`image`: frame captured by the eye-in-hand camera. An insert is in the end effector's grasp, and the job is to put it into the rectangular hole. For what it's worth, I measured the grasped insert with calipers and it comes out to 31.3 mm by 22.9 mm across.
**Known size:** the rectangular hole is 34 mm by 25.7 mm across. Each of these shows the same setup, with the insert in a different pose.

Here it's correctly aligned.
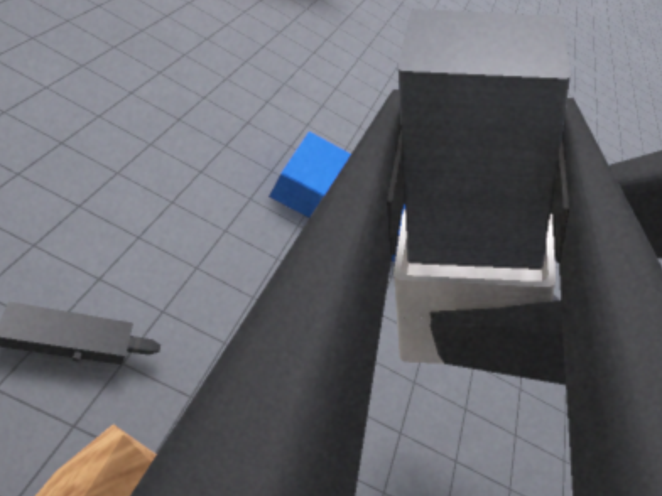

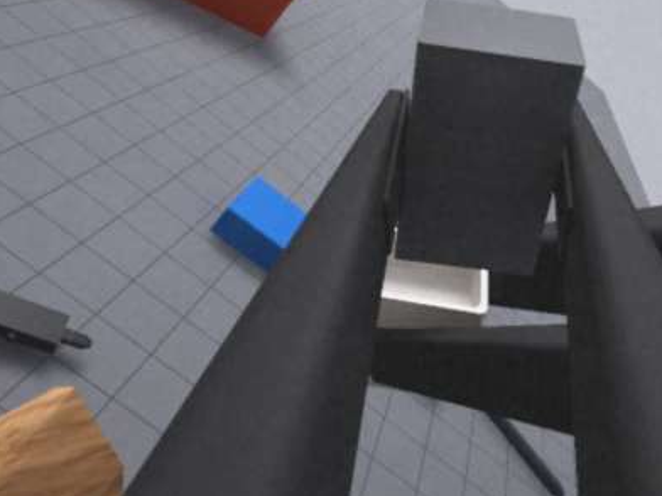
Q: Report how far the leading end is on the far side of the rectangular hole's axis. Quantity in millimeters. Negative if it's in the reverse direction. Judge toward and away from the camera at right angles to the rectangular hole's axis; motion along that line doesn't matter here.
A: -13.8

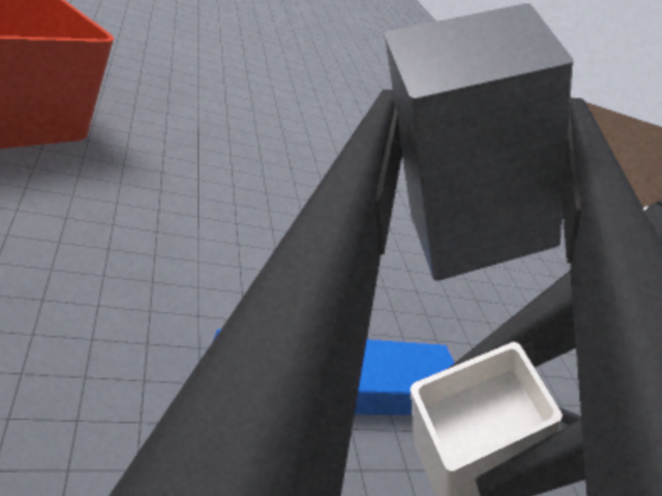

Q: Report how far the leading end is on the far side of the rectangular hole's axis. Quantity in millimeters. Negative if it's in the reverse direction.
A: 6.5
